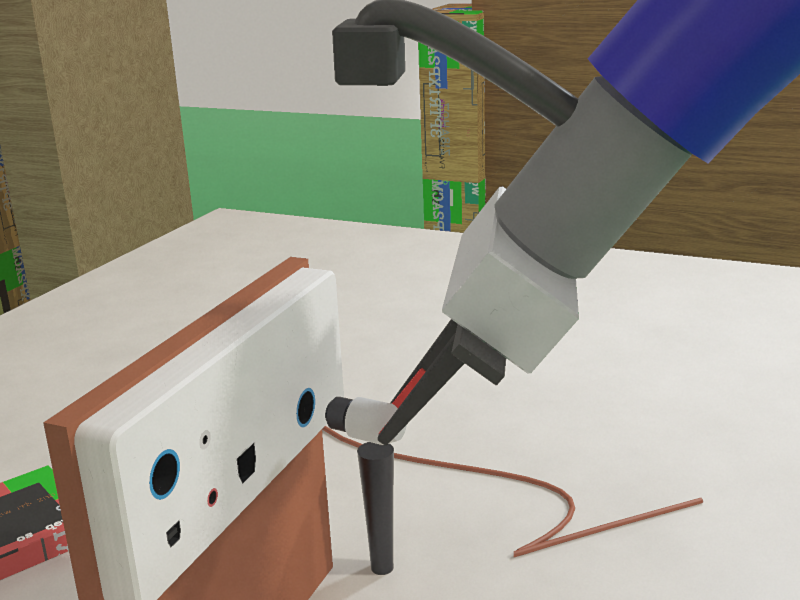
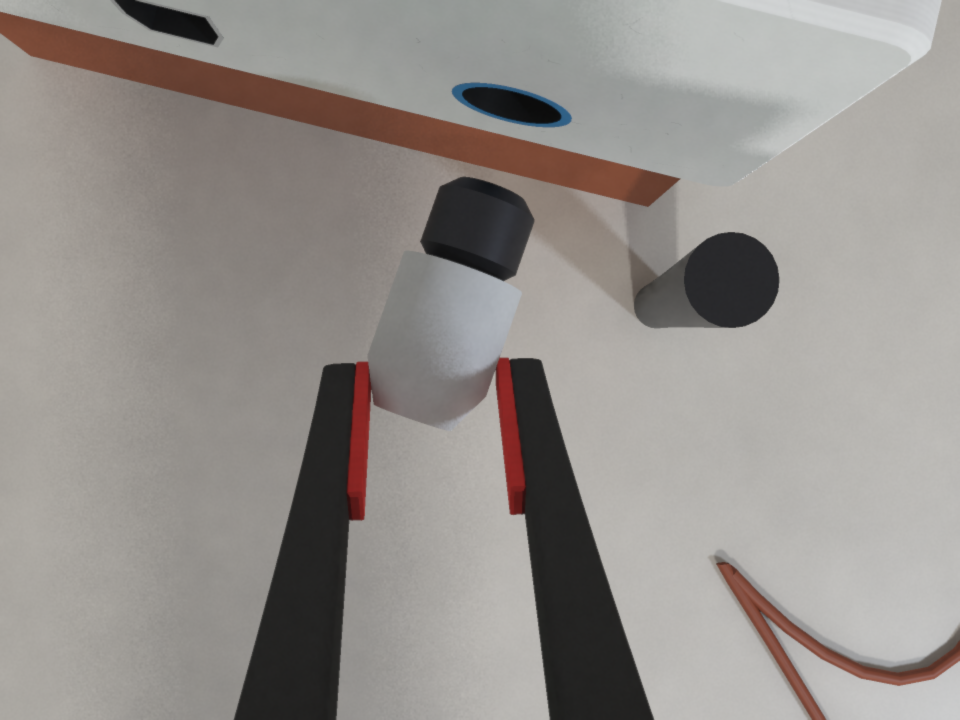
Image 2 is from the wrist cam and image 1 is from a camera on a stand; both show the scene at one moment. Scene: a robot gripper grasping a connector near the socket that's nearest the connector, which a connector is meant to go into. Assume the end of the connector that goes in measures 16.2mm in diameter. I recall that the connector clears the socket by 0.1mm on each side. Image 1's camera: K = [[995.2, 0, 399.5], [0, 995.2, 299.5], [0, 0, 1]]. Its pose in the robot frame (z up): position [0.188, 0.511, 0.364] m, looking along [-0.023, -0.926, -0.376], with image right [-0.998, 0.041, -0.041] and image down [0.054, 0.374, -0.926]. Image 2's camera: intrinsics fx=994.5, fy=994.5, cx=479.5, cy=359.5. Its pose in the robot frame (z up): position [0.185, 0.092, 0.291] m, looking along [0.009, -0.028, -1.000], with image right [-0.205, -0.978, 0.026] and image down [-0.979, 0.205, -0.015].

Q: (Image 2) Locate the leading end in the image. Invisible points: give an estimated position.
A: [491, 190]

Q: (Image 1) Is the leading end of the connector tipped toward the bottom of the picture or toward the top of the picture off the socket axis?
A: up

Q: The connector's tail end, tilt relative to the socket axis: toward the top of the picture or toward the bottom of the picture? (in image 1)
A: down

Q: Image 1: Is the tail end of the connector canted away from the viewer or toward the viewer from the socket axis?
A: toward

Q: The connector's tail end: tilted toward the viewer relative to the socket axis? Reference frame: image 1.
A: yes

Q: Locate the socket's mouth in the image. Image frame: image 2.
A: [511, 105]

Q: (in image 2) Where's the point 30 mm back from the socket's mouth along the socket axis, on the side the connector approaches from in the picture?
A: [468, 287]

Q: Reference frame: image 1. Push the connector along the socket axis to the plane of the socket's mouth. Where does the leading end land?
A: [306, 407]

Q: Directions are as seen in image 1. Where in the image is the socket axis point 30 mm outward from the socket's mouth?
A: [360, 417]

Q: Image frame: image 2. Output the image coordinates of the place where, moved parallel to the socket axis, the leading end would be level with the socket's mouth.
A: [512, 105]

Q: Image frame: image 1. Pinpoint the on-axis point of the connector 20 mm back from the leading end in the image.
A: [366, 419]

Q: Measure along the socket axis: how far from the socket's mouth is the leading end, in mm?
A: 14.0 mm

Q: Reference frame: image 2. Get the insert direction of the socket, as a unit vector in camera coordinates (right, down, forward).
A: [0.23, -0.97, 0.02]

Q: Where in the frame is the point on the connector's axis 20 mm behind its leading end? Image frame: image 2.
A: [450, 308]

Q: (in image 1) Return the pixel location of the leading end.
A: [331, 411]

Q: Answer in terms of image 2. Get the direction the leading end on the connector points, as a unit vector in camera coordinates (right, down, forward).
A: [0.33, -0.94, 0.03]

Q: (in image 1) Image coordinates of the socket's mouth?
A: [305, 407]

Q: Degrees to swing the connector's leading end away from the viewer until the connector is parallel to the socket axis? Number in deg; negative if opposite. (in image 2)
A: 0
